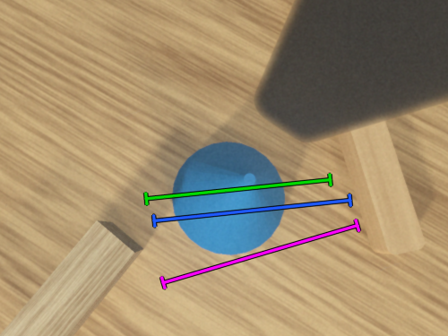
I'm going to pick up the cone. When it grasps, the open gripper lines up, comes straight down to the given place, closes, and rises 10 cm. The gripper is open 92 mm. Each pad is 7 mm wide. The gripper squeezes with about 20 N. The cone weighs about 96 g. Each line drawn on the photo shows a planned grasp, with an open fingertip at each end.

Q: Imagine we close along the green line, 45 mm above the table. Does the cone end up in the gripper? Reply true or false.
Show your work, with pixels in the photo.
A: Open fingertips: (146, 198) and (330, 179)
Way in: clear.
The fingers overlap it by 33 mm from their tips.
Width at the pads: 32 mm
Once gripped, the pads press on it about 20° from head-on.
Weight: about 96 g
Center of mass: (232, 193), 0 mm horizontally from the middle of where it's gripped
The pads can hold that.
Answer: true
